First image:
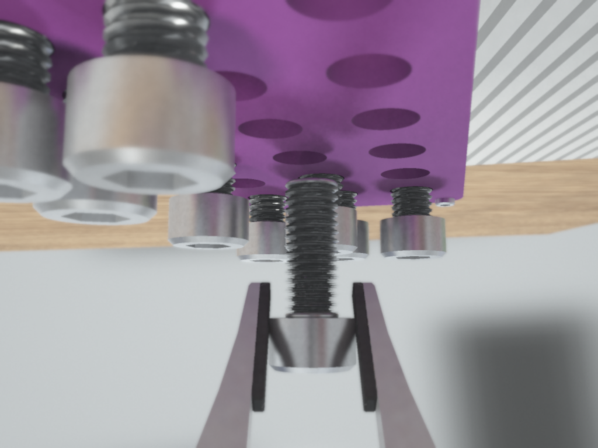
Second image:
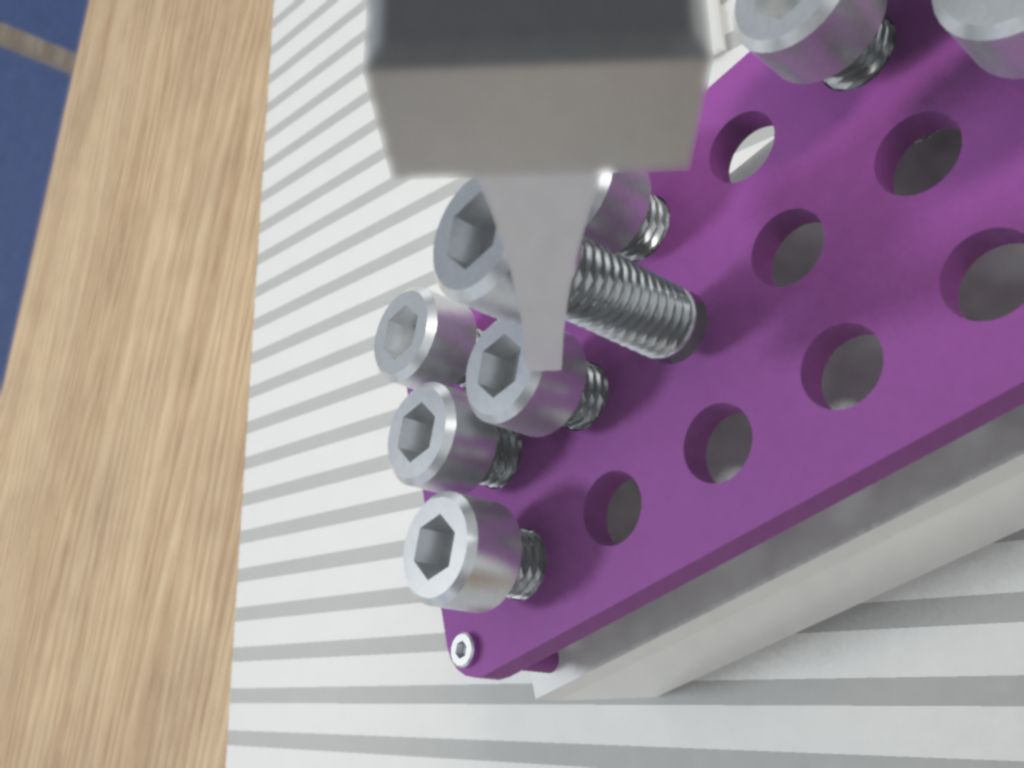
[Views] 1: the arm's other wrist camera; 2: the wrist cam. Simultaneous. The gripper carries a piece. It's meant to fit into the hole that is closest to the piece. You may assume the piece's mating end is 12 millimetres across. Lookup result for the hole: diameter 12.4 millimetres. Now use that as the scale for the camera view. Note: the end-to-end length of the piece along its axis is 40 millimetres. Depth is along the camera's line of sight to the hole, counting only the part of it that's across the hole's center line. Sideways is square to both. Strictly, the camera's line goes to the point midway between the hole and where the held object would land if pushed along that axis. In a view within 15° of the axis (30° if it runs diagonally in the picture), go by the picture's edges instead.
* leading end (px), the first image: (311, 183)
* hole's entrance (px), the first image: (299, 158)
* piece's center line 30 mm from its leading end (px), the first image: (311, 321)
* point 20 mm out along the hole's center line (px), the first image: (299, 245)
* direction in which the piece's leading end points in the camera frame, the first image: [0.00, -0.99, 0.15]
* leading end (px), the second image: (667, 323)
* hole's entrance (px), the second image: (676, 327)
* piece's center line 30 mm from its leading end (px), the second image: (528, 256)
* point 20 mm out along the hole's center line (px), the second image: (592, 287)
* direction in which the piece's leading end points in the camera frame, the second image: [0.73, 0.26, 0.64]
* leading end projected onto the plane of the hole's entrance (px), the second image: (693, 335)
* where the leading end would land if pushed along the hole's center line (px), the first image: (311, 154)
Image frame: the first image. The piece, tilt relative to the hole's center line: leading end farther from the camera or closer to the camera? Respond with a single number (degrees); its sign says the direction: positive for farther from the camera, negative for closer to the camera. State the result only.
0.0
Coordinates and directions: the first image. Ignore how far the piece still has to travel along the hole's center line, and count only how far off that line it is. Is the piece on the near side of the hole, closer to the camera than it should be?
Yes
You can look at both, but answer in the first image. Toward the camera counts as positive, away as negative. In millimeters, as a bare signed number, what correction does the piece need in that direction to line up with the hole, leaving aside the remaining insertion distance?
-3
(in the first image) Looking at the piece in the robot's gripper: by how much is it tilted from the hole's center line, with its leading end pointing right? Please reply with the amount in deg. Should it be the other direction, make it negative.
0.0
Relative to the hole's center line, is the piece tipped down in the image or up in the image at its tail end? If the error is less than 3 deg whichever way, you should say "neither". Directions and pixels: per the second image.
neither
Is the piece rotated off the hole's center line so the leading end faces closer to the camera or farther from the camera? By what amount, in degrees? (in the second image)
0.0 deg
